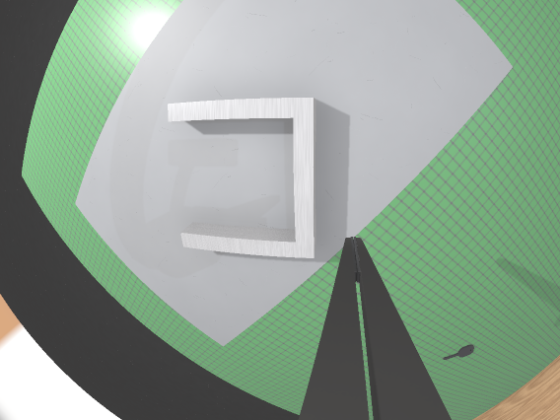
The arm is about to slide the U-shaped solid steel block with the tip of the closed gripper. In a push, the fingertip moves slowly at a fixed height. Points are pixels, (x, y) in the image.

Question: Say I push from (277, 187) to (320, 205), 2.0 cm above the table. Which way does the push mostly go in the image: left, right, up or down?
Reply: right

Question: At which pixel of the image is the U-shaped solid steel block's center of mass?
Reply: (258, 178)

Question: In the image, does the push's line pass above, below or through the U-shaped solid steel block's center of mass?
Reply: Through it

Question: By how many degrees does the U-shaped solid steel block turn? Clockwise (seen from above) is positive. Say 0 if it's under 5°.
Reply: 0
